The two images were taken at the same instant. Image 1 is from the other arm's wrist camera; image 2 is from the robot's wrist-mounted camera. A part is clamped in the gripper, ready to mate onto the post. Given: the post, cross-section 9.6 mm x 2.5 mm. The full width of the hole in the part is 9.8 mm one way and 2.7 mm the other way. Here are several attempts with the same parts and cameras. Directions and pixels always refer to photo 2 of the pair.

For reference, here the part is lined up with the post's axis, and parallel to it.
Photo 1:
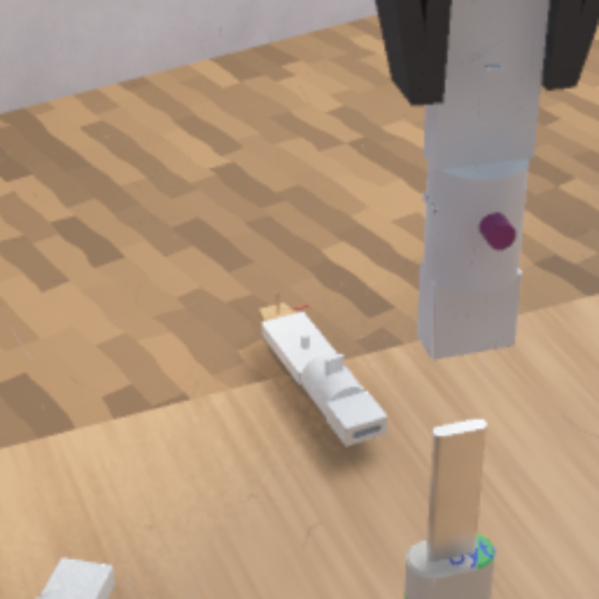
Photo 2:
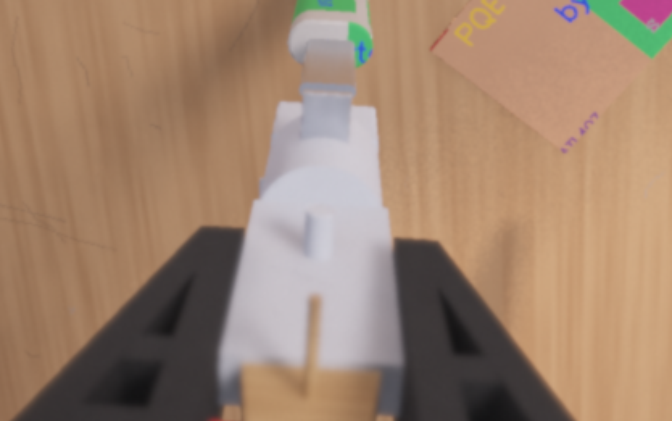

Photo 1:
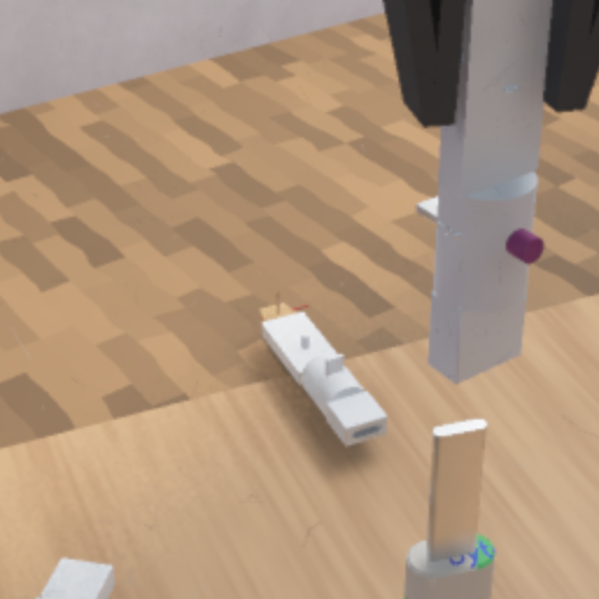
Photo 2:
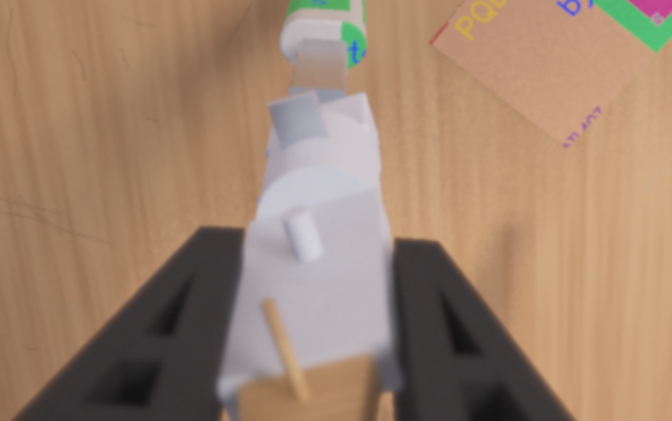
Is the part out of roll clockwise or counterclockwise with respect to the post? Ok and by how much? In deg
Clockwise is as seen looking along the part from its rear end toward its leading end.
counterclockwise, 20°
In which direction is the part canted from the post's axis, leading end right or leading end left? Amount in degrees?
0°
